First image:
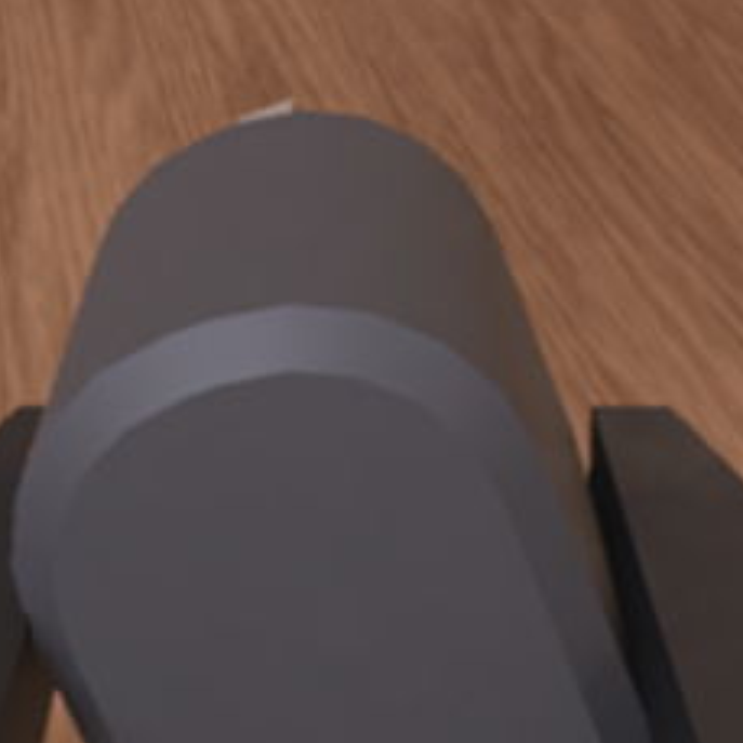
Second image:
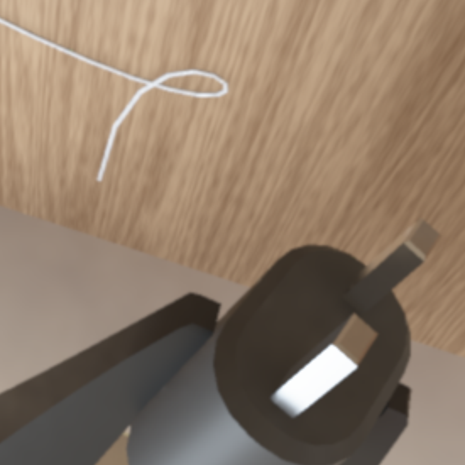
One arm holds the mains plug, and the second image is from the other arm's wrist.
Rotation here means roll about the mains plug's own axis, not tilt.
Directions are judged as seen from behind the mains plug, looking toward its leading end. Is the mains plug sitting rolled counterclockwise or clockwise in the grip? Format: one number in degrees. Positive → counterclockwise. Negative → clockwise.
+21
